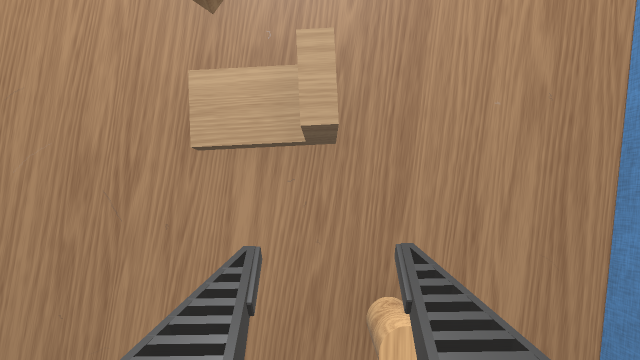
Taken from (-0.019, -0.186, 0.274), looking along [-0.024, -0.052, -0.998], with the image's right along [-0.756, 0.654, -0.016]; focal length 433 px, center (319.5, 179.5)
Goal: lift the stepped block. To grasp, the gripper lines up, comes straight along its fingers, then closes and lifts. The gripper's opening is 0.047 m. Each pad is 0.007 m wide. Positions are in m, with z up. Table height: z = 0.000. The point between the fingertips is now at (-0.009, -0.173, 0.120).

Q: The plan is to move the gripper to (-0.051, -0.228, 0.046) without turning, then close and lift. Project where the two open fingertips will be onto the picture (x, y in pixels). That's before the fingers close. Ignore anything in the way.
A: (276, 105) and (364, 103)

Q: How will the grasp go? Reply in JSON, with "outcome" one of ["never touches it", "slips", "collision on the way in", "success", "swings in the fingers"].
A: {"outcome": "success"}
